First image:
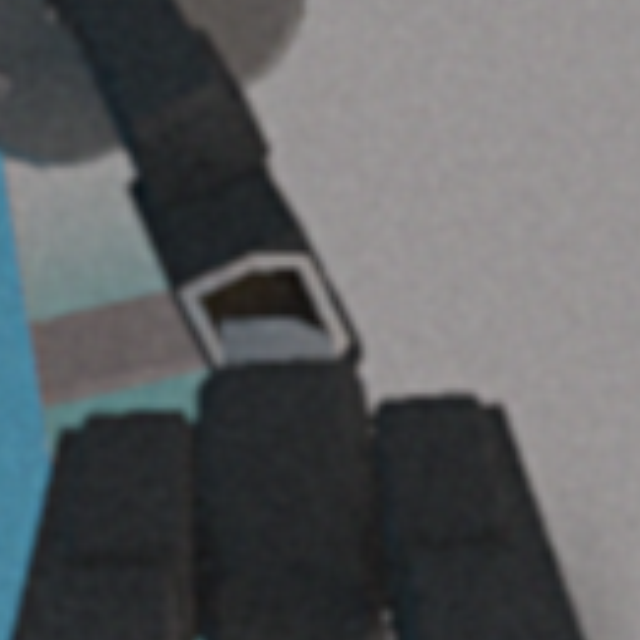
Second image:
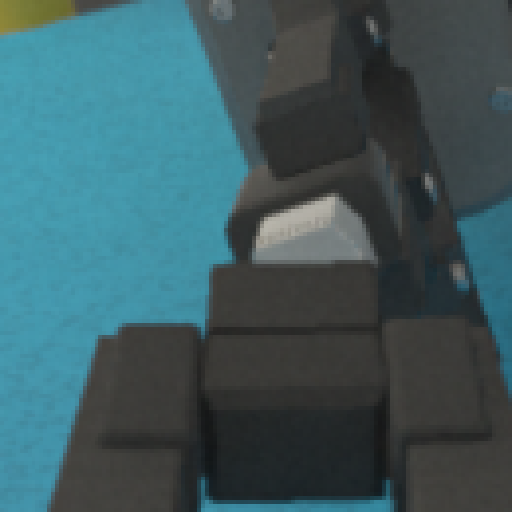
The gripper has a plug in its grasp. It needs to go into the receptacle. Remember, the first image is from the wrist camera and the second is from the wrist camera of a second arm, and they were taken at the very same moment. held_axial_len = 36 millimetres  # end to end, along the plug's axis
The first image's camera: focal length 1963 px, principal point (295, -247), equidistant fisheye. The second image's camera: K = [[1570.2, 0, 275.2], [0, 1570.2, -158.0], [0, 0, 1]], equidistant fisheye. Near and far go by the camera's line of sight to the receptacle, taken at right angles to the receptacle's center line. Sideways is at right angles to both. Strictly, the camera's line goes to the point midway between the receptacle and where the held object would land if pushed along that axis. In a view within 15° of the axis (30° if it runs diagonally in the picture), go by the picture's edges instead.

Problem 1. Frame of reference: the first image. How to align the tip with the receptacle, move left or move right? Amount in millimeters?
right, 1.4 mm
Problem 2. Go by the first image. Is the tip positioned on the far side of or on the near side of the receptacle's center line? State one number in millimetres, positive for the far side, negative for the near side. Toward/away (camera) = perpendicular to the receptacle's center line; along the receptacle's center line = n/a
-1.5
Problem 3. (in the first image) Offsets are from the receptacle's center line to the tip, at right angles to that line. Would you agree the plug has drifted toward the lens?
Yes
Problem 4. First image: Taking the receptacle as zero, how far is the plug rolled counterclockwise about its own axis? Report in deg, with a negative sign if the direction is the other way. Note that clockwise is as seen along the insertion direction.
-19.4
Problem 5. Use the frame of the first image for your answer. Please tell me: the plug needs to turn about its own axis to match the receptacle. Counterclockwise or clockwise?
counterclockwise
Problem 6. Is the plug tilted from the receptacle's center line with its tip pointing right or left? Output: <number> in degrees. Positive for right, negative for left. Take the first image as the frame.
12.0
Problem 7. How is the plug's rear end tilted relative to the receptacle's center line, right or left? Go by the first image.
left
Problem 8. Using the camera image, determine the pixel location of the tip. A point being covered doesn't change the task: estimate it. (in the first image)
(280, 381)
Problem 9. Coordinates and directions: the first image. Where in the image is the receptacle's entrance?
(270, 327)
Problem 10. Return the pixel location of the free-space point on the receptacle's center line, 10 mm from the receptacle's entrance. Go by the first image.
(298, 382)
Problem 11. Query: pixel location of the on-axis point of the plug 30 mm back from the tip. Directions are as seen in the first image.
(291, 598)
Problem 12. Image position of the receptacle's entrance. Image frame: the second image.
(293, 315)
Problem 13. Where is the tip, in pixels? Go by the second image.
(307, 273)
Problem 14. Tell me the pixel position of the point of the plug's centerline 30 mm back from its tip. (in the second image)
(321, 199)
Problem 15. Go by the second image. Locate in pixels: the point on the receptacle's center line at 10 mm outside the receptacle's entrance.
(293, 266)
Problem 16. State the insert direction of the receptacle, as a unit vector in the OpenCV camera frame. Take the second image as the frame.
[0.00, 0.25, -0.97]
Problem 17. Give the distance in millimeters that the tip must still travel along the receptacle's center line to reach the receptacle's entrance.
10.9 mm
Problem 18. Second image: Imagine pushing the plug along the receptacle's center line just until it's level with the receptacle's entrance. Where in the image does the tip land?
(308, 326)
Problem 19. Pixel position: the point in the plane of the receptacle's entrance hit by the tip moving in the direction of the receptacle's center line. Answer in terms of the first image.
(250, 321)
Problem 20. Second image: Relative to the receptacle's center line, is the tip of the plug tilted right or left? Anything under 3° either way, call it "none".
left
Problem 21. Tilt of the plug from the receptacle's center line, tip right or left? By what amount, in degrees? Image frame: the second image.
left, 4.1°
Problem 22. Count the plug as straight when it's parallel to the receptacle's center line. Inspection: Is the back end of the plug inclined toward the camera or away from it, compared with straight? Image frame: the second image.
The back end is inclined 12.1° away from the camera.
